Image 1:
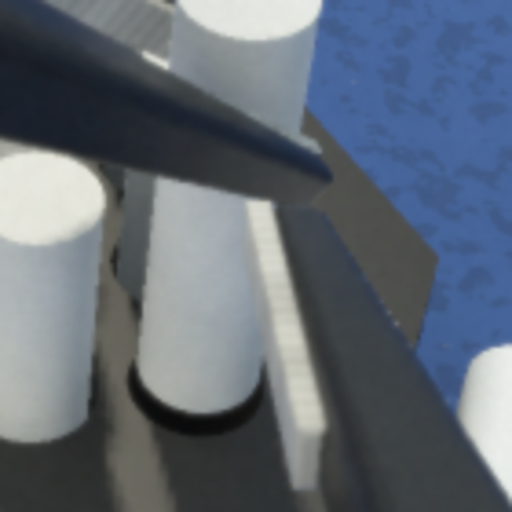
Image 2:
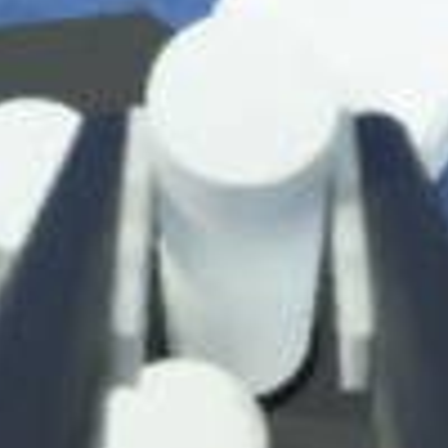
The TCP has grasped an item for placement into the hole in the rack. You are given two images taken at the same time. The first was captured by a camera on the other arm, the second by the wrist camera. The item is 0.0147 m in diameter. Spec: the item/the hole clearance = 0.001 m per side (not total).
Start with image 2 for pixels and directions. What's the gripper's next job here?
It's lined up and straight, so push it straight in.
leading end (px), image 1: [197, 371]
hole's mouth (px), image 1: [195, 383]
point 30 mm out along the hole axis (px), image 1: [219, 204]
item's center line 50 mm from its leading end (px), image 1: [240, 52]
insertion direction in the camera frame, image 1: [-0.02, 0.73, 0.68]
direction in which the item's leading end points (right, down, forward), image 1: [-0.02, 0.72, 0.69]
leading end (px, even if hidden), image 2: [237, 331]
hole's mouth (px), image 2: [241, 339]
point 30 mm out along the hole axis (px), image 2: [242, 235]
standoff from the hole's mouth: 2 mm
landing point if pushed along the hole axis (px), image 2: [237, 336]
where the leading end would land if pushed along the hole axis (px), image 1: [196, 381]
